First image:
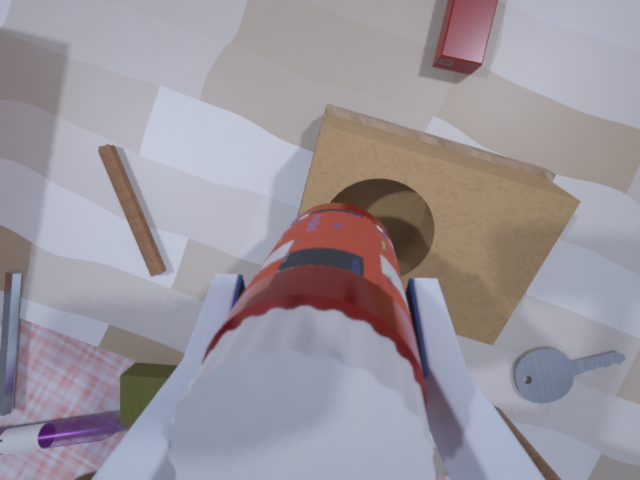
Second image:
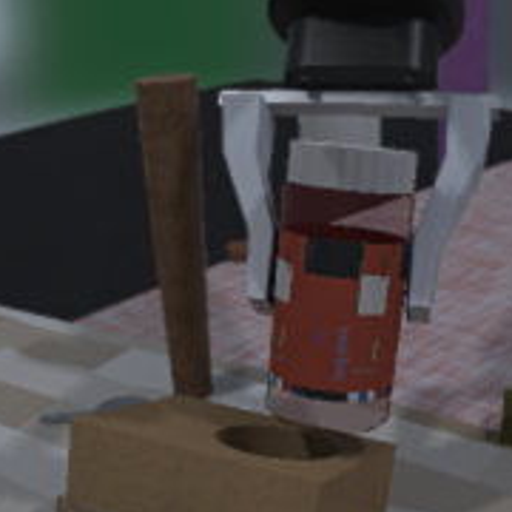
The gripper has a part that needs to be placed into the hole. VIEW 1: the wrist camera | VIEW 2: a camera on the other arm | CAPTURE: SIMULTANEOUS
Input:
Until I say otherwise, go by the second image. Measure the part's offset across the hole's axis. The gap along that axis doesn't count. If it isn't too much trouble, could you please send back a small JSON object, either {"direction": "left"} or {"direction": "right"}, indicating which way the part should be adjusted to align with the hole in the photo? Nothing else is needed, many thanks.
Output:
{"direction": "left"}

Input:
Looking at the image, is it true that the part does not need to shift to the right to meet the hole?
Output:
Yes

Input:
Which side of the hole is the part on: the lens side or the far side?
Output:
the far side

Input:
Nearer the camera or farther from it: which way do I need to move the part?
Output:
Nearer the camera.

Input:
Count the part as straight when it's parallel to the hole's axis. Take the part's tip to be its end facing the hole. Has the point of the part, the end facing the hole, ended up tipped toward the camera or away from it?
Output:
Away from it

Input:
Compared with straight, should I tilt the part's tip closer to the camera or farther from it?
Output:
Closer to the camera.

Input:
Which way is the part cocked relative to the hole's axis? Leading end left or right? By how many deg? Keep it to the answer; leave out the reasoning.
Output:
right, 2°

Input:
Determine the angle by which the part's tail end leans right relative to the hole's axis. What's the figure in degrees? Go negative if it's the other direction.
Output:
-2

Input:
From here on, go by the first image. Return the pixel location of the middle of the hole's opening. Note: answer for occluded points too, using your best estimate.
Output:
[376, 233]

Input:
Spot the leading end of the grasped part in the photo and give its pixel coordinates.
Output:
[336, 257]

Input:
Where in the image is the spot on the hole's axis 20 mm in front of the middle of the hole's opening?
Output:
[377, 258]

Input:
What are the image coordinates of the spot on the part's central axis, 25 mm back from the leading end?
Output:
[331, 287]

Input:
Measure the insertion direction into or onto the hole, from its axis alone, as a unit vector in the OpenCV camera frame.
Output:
[0.12, -0.42, 0.90]

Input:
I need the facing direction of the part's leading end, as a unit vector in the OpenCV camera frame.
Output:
[0.11, -0.30, 0.95]

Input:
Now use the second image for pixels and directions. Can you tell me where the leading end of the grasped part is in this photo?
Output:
[326, 414]

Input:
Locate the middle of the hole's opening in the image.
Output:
[278, 441]

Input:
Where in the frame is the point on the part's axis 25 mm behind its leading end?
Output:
[334, 339]

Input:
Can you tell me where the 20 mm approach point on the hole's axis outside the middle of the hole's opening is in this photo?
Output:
[285, 381]

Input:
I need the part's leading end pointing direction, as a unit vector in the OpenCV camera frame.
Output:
[-0.08, 0.93, 0.37]

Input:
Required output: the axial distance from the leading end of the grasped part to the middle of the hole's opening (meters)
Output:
0.0104 m

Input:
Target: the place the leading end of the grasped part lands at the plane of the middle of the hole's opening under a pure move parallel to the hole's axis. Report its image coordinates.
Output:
[322, 445]

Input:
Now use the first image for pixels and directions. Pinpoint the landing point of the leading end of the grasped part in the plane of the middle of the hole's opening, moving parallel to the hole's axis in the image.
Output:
[338, 244]

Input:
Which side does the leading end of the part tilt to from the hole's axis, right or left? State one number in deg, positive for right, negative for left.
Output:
0

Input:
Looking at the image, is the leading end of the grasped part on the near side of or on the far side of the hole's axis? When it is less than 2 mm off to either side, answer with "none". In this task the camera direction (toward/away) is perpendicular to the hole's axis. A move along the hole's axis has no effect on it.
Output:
far side

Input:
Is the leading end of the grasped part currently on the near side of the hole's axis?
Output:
no
